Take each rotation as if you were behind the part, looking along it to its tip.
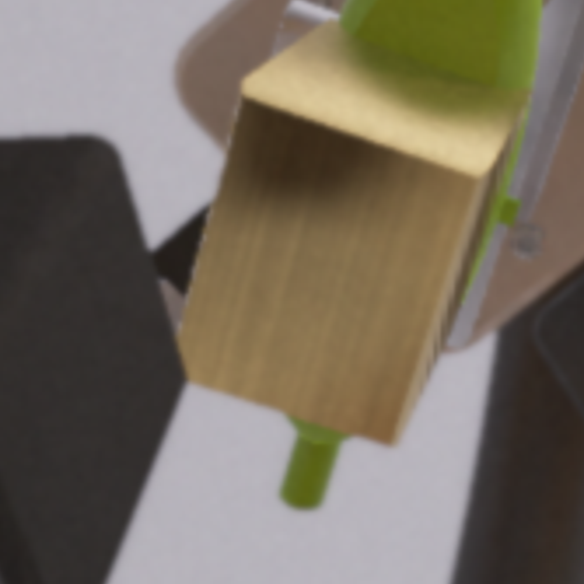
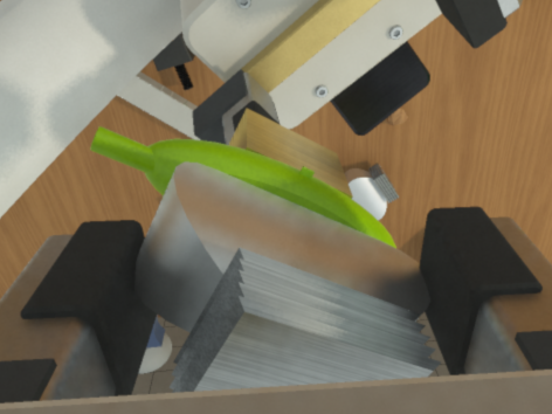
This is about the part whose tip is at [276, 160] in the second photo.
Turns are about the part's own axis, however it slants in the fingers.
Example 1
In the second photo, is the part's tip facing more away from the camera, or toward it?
away
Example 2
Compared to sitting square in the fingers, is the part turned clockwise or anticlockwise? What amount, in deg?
clockwise, 30.1°
